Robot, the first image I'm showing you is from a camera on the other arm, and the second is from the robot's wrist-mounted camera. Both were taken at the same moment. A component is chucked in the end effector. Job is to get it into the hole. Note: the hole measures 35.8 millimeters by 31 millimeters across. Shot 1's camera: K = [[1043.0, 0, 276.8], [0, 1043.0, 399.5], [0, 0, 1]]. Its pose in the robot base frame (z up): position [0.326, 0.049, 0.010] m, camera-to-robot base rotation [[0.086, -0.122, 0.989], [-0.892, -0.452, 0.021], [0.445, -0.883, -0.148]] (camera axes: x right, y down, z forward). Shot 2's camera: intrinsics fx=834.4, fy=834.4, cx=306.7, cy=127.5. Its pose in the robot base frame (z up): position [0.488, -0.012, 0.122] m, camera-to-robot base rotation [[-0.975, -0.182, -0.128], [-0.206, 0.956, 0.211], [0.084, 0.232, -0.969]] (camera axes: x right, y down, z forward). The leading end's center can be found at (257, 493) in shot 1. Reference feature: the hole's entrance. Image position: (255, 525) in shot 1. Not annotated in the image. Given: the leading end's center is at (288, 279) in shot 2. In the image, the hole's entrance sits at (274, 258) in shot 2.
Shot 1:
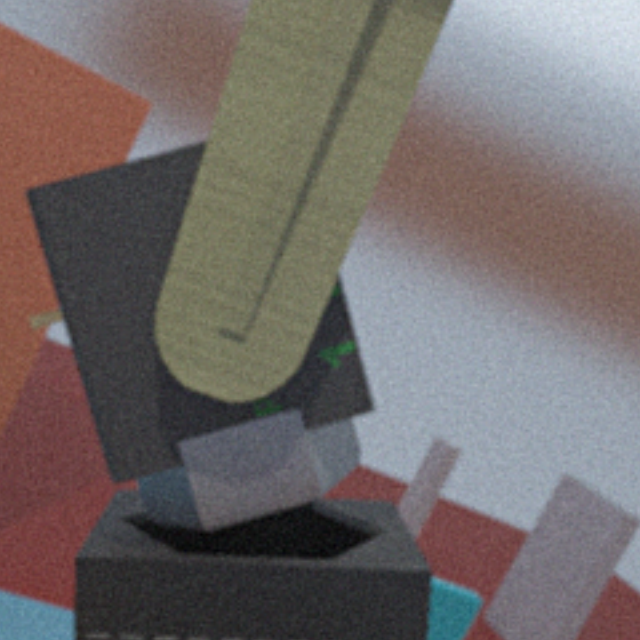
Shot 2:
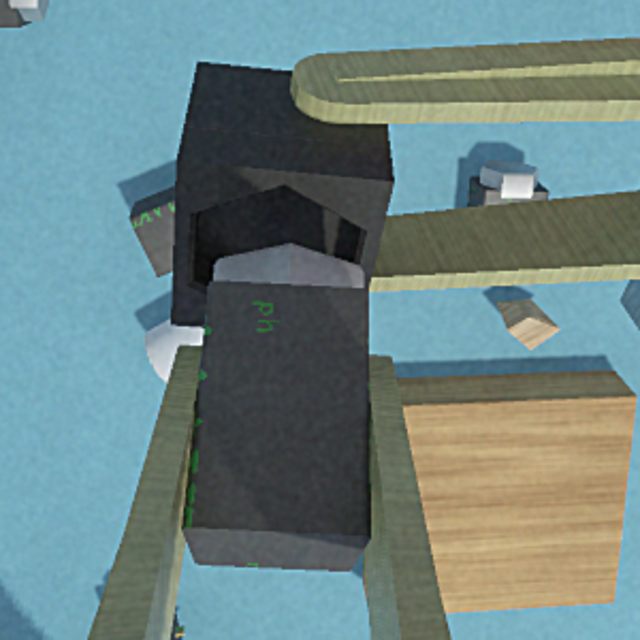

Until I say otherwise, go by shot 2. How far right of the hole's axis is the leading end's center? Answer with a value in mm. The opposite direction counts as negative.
2.8
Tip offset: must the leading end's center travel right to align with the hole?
no
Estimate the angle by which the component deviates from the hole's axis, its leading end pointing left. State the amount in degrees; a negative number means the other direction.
-0.8
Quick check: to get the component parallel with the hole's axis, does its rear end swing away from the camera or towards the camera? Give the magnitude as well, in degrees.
towards, 17.9°
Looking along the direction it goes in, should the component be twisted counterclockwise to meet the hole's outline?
No.
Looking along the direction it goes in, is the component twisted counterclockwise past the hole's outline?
Yes.
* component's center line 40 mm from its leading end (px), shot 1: (177, 208)
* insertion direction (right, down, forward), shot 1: [-0.05, 0.99, 0.13]
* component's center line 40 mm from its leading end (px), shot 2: (276, 510)
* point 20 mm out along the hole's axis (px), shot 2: (270, 342)
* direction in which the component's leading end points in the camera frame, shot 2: [0.03, -0.81, 0.58]
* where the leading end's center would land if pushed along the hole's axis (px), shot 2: (289, 259)
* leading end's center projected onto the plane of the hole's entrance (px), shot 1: (255, 530)
